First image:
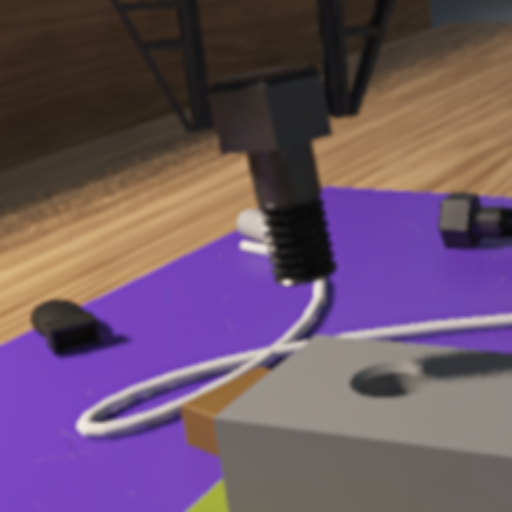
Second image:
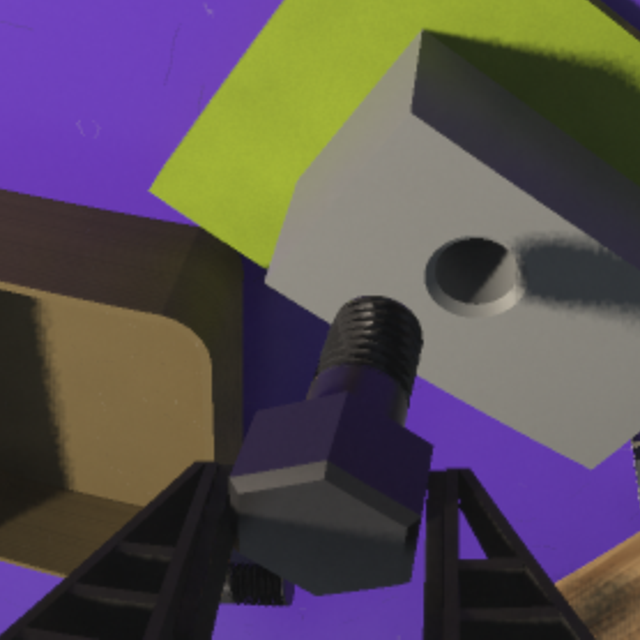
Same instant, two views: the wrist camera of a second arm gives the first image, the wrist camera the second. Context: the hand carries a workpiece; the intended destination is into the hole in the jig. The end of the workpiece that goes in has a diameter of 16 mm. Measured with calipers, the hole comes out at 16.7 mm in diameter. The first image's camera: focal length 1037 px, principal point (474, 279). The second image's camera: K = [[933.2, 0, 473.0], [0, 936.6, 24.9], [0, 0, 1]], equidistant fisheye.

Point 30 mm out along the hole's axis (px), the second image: (476, 380)
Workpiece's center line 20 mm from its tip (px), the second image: (357, 406)

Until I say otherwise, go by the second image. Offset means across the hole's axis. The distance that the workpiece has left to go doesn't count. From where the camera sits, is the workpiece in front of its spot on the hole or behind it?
in front
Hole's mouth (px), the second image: (476, 278)
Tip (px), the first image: (305, 275)
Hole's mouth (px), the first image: (391, 379)
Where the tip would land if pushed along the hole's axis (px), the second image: (390, 242)
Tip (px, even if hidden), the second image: (378, 330)

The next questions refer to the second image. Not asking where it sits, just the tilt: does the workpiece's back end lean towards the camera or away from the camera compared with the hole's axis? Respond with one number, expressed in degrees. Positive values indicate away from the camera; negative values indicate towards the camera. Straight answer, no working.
-3.1

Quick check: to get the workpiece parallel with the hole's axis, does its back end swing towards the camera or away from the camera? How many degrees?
Away, 3.1°
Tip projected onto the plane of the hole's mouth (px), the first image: (318, 378)
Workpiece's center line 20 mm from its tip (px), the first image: (288, 195)

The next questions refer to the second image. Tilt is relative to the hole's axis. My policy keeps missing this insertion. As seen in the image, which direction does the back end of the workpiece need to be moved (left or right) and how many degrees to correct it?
Right, 4.5 degrees

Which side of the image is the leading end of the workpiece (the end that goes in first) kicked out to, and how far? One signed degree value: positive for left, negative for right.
-4.5°
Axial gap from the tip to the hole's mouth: 26.9 mm

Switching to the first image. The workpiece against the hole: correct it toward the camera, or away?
toward the camera

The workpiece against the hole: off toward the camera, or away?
away
